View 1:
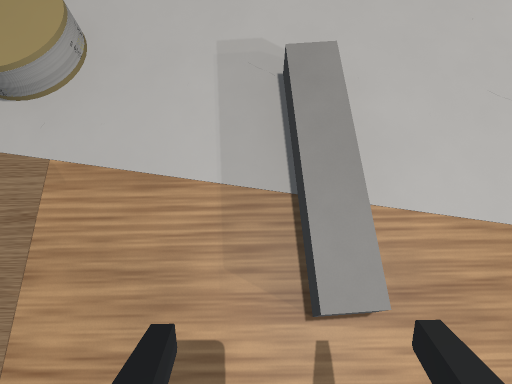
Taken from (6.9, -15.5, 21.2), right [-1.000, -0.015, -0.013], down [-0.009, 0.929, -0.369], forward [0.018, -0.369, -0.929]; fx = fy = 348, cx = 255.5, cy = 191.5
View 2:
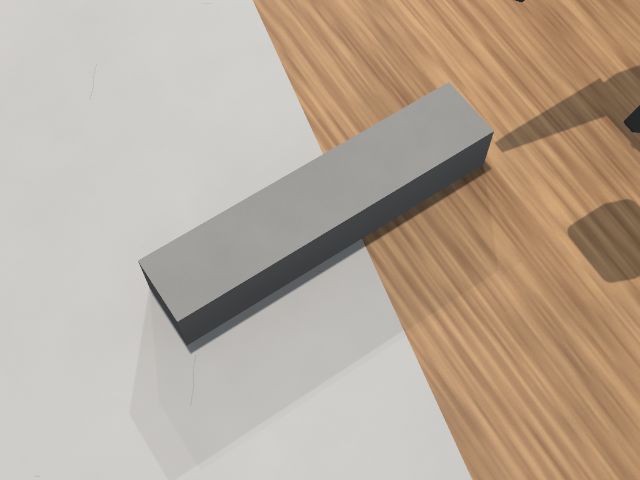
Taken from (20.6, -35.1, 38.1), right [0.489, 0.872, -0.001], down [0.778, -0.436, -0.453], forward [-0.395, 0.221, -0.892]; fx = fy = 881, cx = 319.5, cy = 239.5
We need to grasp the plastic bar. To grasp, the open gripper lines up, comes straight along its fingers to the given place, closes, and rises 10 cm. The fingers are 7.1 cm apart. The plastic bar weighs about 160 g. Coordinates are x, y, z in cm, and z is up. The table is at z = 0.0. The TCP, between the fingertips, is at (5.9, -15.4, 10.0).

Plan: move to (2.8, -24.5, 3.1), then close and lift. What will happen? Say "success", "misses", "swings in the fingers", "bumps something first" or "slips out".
success

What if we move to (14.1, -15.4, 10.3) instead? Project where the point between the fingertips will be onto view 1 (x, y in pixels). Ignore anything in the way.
(19, 329)

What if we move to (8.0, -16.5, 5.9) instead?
(235, 303)

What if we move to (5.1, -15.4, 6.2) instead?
(307, 333)

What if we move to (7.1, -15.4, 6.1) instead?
(257, 332)

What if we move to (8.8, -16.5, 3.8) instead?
(223, 307)
